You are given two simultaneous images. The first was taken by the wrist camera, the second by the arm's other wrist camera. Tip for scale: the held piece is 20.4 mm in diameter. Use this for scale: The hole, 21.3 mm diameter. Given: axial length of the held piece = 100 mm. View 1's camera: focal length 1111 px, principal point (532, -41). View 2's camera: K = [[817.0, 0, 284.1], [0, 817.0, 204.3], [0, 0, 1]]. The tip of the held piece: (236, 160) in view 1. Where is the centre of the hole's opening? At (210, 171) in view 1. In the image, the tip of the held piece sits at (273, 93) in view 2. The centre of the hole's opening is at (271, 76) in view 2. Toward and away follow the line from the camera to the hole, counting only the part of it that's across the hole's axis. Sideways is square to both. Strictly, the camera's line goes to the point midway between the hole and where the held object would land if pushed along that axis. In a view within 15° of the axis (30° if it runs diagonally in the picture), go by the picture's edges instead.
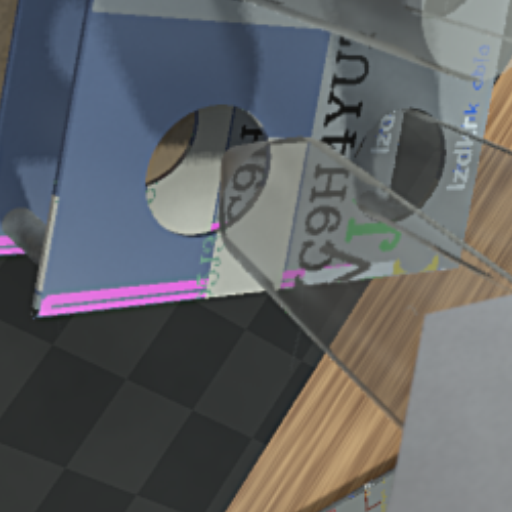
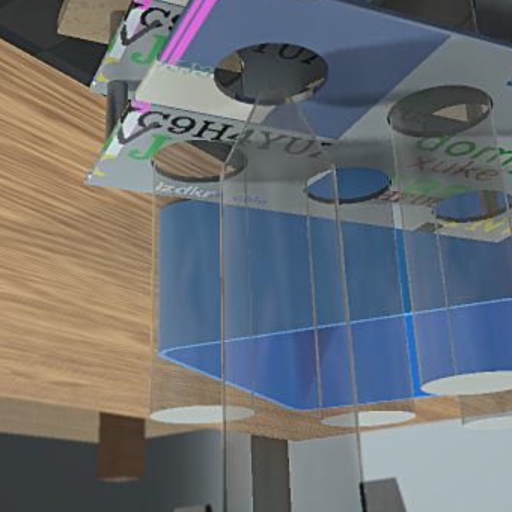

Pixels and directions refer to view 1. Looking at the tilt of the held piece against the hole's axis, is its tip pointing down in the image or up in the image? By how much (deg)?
up, 6°
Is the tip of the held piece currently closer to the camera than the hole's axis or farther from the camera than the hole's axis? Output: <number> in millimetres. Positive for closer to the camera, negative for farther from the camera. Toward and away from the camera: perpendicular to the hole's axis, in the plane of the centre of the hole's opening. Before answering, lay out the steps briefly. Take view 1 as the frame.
View 1: tip at (236, 160), hole at (210, 171)
View 2: tip at (273, 93), hole at (271, 76)
Let g be the gap along the axis, d the offset away from view 1's camera, and s the offset downward in view 1
s ≈ -3.3 mm
In view 1 it looks 2.5 mm out along the axis: 0.56 g + 0.83 d + 0.01 s = 2.5
In view 2 it looks 3.2 mm out along the axis: 0.84 g + 0.32 d - 0.43 s = 3.2
Solving: g = 1.3 mm, d = 2.2 mm
Final answer: -2.2
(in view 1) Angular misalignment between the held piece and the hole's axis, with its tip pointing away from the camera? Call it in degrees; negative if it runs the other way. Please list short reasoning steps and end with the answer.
If it were straight, the held piece would be seen about 35° from end-on
It's seen about 31° from end-on
Its back end leans 35 - 31 = 4° closer to the camera, so its tip points farther from the camera
Final answer: +4
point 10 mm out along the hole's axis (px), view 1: (243, 190)
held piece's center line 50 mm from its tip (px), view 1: (397, 299)
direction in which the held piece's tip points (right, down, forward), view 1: [-0.60, -0.20, 0.77]
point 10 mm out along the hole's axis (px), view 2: (274, 123)
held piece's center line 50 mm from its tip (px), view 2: (286, 346)
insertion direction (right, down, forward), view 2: [-0.05, -0.92, 0.40]
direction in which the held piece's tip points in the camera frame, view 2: [-0.05, -0.86, 0.50]
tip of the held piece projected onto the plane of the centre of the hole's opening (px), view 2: (273, 87)
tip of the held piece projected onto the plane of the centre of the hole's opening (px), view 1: (232, 158)
